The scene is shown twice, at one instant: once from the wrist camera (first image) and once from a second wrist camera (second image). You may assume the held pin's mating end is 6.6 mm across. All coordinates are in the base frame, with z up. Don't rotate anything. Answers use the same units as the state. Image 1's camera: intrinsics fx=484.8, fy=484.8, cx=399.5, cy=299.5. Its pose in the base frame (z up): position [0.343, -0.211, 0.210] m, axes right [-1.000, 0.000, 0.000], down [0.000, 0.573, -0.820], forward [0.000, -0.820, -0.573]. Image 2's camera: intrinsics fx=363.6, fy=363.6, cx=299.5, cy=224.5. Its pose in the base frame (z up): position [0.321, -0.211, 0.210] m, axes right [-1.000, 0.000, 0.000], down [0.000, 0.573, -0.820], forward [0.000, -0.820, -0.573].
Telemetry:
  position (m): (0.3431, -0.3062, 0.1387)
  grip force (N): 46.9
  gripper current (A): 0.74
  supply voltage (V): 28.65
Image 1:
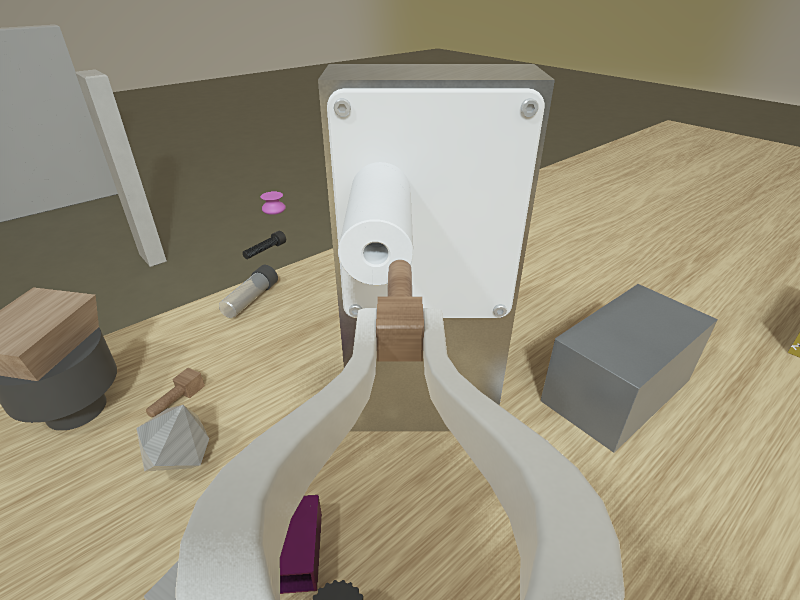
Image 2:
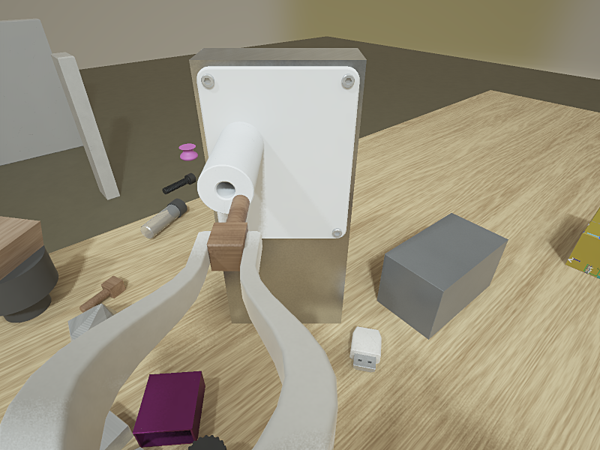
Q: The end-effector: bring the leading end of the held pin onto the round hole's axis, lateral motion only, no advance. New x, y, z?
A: (0.3503, -0.3062, 0.1391)

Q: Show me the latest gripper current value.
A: 0.74 A
